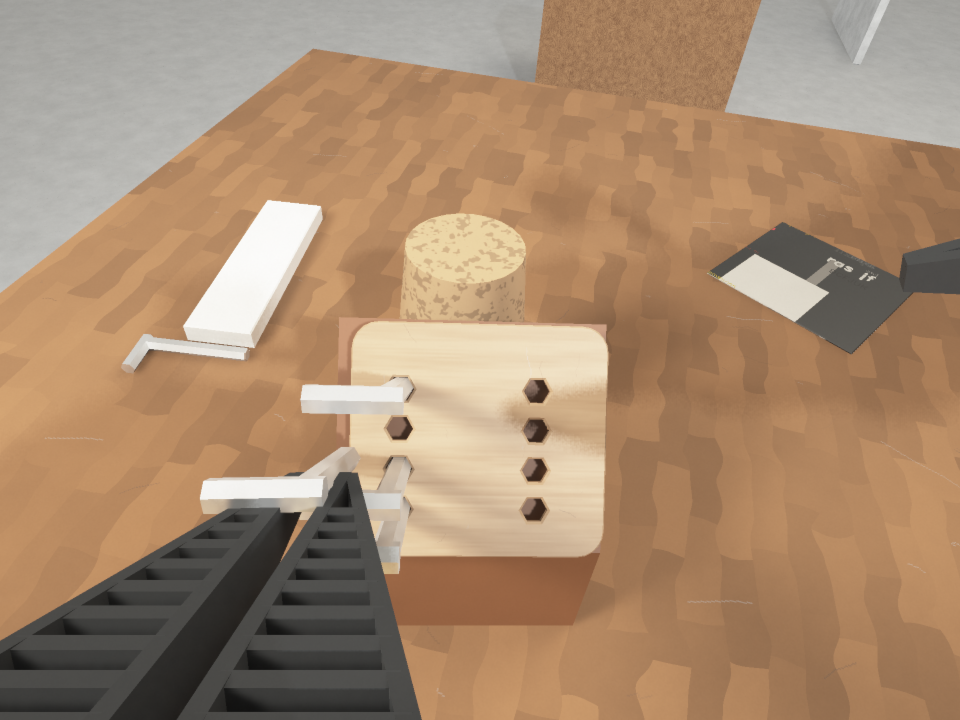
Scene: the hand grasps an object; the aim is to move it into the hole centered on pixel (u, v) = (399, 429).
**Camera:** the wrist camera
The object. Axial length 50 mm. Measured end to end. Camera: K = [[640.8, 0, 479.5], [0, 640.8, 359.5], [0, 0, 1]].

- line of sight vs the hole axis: 8°
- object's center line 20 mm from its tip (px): [333, 470]
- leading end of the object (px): [348, 458]
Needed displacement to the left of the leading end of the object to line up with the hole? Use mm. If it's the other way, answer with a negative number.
-11.5
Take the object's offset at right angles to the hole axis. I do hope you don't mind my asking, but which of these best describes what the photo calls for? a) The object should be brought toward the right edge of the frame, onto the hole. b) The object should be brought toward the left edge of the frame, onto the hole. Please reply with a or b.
a
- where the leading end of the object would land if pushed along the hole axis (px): [354, 450]
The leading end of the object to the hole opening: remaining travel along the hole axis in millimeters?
Hard to tell when looking along the axis: about 6 to 24 mm. A side view would settle it.
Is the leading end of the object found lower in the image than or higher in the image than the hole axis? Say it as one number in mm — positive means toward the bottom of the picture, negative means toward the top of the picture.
5.5
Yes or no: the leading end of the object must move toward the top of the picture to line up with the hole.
yes
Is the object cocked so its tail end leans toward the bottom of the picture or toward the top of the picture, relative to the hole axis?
up
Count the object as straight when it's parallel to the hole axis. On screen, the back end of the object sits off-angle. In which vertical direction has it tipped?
Up
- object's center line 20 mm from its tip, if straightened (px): [333, 473]
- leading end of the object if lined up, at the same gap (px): [396, 434]
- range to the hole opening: 16.8 cm
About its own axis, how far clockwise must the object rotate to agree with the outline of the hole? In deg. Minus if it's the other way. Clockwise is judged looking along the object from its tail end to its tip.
2
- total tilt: 2°
